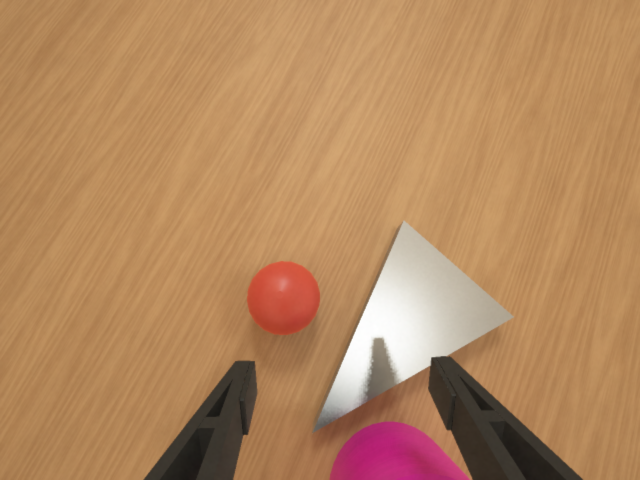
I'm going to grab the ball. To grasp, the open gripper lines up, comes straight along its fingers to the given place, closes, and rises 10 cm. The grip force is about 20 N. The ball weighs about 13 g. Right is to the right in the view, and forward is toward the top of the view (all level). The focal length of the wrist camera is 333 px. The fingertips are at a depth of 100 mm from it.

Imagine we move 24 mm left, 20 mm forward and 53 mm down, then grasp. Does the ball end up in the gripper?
Yes

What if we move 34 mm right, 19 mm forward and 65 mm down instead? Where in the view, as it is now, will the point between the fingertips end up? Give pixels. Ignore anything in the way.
[400, 312]

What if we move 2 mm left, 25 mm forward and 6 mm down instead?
[334, 291]

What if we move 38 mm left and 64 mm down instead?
[255, 353]

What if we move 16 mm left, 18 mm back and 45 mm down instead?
[297, 404]
